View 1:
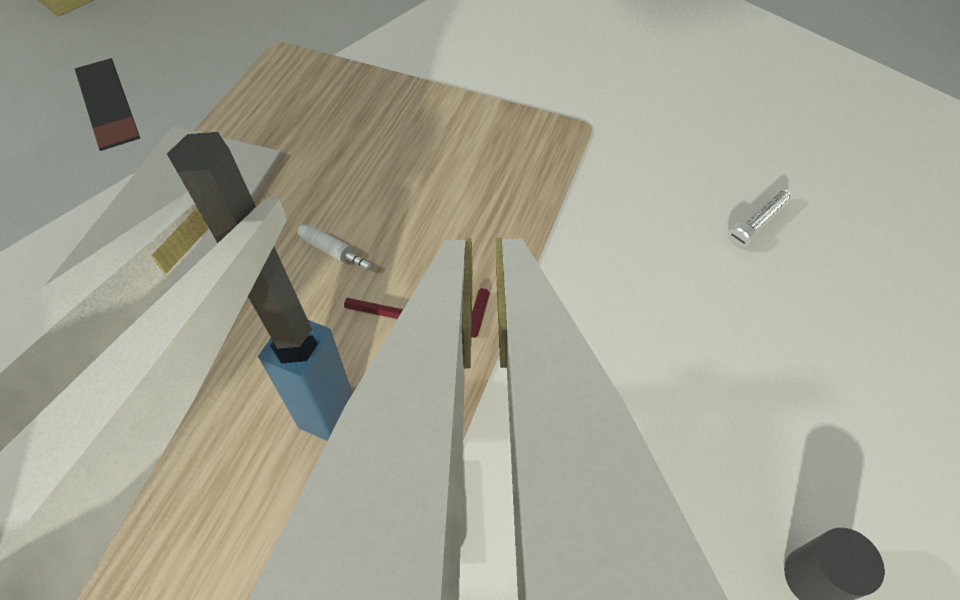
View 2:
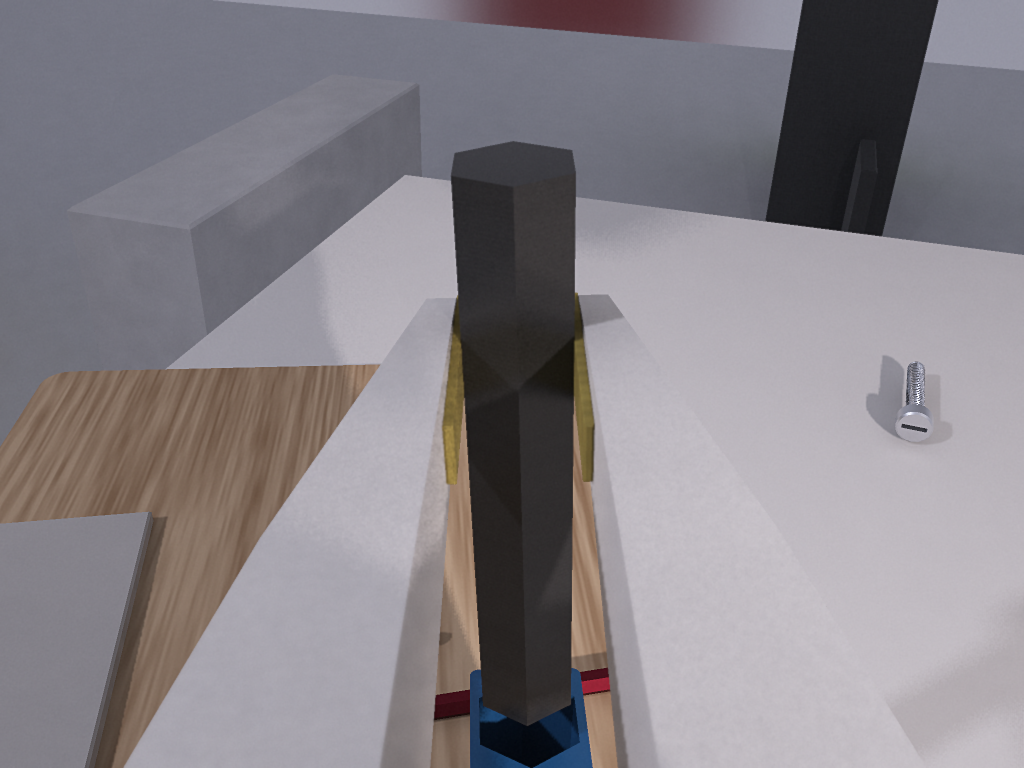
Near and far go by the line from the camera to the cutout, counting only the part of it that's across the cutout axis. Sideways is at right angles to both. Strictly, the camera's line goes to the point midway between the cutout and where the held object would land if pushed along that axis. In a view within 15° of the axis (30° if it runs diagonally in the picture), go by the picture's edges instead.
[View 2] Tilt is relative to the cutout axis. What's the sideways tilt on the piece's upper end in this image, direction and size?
Left, 3°
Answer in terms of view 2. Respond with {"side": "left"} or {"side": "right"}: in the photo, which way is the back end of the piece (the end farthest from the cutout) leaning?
{"side": "left"}
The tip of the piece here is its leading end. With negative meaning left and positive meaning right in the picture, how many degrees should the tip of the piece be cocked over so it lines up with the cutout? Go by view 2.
-3°
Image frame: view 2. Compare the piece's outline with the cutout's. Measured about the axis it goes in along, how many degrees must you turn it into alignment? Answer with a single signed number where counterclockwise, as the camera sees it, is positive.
+2 degrees
